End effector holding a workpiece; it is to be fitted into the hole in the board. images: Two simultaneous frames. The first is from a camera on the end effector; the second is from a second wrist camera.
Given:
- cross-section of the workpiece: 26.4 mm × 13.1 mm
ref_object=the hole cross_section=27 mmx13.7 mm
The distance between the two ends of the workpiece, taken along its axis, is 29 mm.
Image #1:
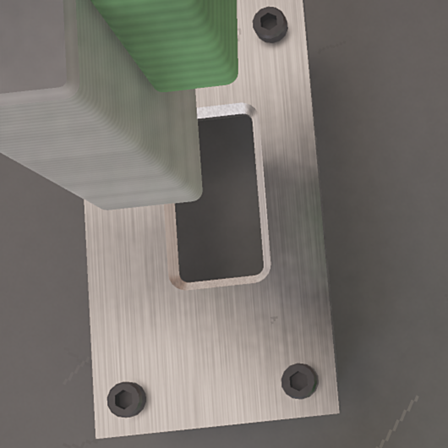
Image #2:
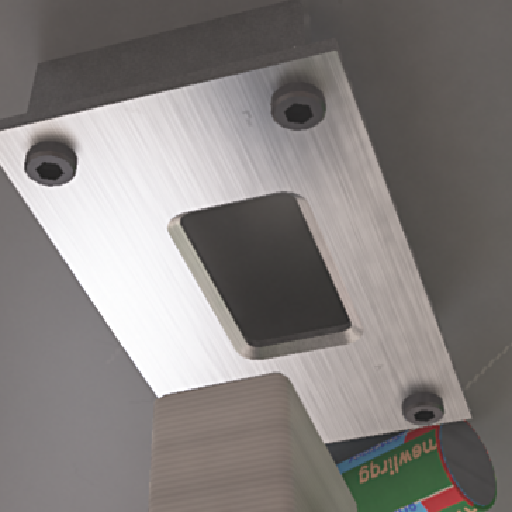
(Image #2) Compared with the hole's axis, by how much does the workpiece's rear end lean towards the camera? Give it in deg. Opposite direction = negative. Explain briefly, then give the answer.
If it were straight, the workpiece would be seen about 61° from end-on
It's seen about 61° from end-on
Its rear end leans 61 - 61 = 0°
Final answer: 0
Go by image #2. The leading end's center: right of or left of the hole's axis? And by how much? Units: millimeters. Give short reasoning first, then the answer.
Leading end at (260, 451), hole at (269, 282)
Gap along the axis ≈ 23.0 mm
Pushed straight in, it lands at (258, 259)
Its miss has a component of 11.4 px left
Scale that way ≈ 8.61 px/mm
Offset = 11.4 / 8.61 = 1.3 mm
Final answer: Left, 1.3 mm
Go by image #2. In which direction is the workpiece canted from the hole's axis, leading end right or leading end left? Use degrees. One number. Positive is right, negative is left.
-1
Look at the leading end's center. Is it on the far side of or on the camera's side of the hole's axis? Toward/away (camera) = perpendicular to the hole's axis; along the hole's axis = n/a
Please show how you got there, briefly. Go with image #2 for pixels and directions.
Image #2: leading end at (260, 451), hole at (269, 282)
Image #1: leading end at (146, 105), hole at (214, 195)
Let g be the gap along the axis, d the offset away from image #2's camera, and s the offset to the right in image #2
s ≈ -1.3 mm
In image #2 it looks 15.9 mm out along the axis: 0.8 g + 0.59 d = 15.9
In image #1 it looks -3.0 mm across the axis (down is positive): 0.87 d - 0.5 s = -3.0
Solving: g = 23.0 mm, d = -4.2 mm
Final answer: Camera's side
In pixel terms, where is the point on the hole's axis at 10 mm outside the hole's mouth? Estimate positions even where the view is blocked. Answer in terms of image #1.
(189, 174)
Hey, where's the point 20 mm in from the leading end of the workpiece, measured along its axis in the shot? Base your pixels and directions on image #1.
(53, 12)
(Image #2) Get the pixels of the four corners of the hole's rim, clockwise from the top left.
(175, 222), (293, 197), (355, 336), (249, 356)
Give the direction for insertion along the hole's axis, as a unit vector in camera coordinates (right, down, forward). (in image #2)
[0.00, -0.61, 0.79]
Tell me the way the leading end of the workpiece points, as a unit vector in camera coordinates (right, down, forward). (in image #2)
[-0.01, -0.61, 0.79]
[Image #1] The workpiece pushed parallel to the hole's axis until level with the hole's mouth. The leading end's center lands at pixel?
(212, 168)
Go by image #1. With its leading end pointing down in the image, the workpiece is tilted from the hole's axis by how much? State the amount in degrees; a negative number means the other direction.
0
